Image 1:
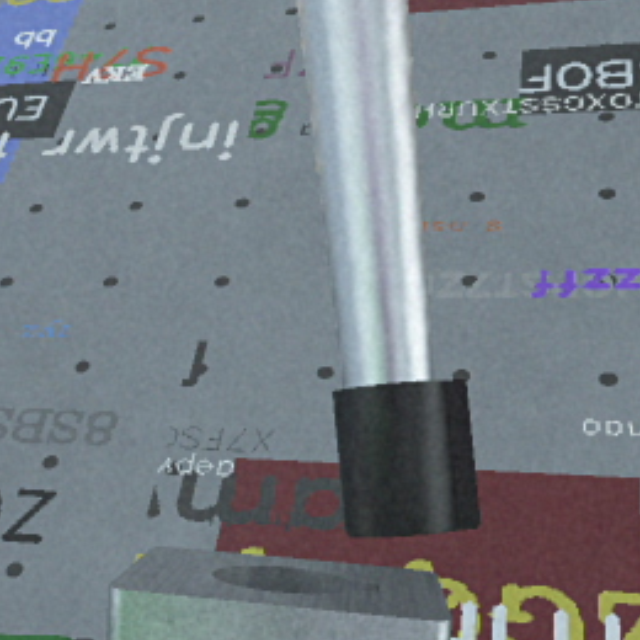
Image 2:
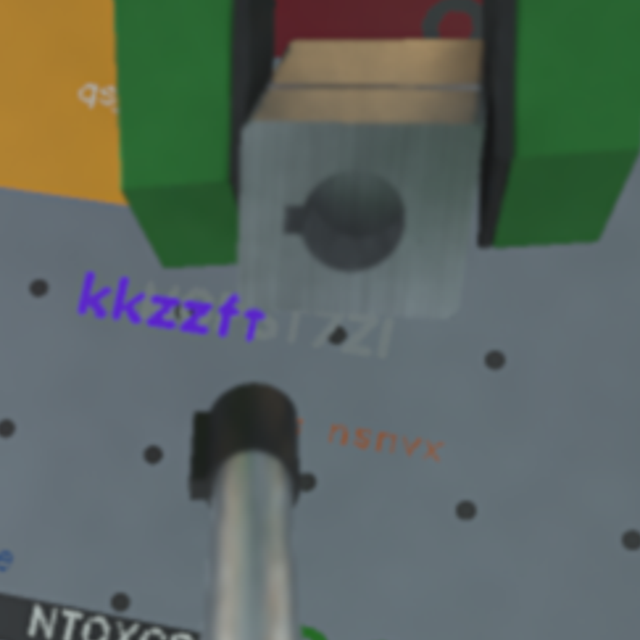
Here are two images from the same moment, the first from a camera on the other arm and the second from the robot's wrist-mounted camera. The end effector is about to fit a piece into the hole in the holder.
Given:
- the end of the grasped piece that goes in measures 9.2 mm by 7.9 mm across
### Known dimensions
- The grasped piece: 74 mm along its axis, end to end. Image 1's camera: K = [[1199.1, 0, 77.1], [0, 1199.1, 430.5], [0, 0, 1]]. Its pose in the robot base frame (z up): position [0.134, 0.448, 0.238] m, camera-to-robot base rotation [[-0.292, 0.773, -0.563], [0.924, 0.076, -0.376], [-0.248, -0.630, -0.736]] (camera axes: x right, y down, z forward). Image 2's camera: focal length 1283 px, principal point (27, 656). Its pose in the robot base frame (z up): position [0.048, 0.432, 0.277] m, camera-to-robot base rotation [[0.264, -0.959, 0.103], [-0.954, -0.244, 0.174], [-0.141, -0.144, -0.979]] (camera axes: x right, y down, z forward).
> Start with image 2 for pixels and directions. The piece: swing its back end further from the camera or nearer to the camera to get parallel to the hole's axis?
Nearer
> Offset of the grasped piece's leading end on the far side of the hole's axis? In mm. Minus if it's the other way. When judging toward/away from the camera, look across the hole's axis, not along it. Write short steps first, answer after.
Image 2: tip at (252, 418), hole at (352, 222)
Image 1: tip at (402, 533), hole at (283, 578)
Let g be the gap along the axis, d the offset away from image 2's camera, and s the offset to the right in image 2
s ≈ -3.0 mm
In image 2 it looks 17.8 mm out along the axis: 0.36 g + 0.93 d + 0.03 s = 17.8
In image 1 it looks 3.9 mm out along the axis: 0.98 g + 0.17 d + 0.05 s = 3.9
Solving: g = 0.9 mm, d = 18.9 mm
Final answer: 18.9
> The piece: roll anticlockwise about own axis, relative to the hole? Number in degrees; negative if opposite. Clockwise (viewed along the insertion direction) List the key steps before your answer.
Across its tip, its midline runs from (200, 420) to (305, 417)
Matched to the hole, that would run from (200, 419) to (305, 418)
So it's rolled about 1° anticlockwise
Final answer: 1
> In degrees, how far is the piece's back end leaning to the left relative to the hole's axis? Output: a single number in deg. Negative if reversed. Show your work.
Tip at (252, 418)
20 mm back along its center line: (251, 562)
If it were straight, that would be at (210, 543)
The difference has a component of 44.8 px to the right
At about 12.9 px/mm, that's 44.8 / 12.9 = 3.5 mm
Its back end leans asin(3.5 / 20) = 10° that way, so its tip points to the left
Final answer: -10
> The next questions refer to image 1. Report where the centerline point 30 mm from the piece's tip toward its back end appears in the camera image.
(363, 119)
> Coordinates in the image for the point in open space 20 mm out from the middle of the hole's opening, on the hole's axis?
(306, 232)
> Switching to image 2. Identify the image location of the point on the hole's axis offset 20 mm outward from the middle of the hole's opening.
(320, 331)
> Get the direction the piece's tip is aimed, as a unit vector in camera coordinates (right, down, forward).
[0.13, -0.69, 0.71]
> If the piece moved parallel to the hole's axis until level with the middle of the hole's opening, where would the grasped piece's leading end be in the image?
(254, 414)
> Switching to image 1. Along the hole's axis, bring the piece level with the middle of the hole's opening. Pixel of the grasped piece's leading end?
(401, 545)
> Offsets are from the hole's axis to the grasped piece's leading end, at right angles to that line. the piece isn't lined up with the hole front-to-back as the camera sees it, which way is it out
back, away from the camera
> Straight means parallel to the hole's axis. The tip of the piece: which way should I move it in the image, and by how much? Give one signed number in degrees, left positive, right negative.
9°
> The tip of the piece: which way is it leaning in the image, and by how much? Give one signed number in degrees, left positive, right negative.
-9°
